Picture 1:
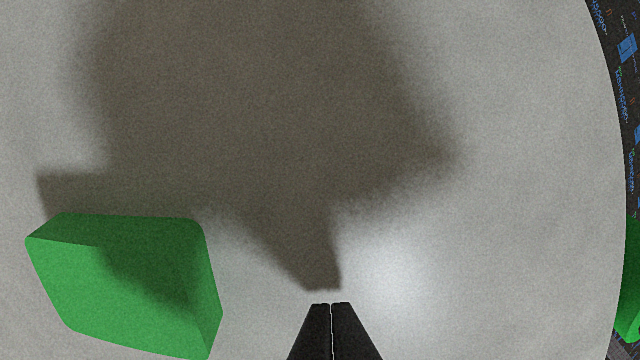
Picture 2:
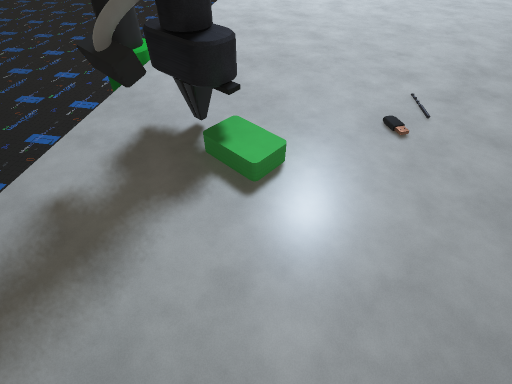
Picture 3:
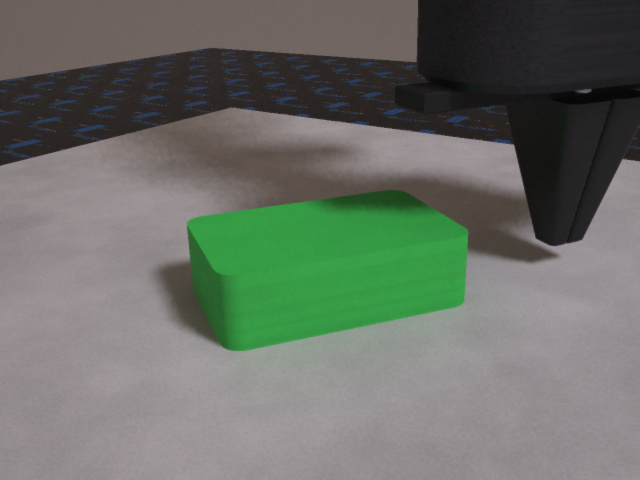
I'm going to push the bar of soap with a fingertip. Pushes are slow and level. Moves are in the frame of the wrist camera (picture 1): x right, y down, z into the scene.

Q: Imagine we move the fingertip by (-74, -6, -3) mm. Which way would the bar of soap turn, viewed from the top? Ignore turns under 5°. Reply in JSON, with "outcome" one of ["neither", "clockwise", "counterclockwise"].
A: {"outcome": "neither"}
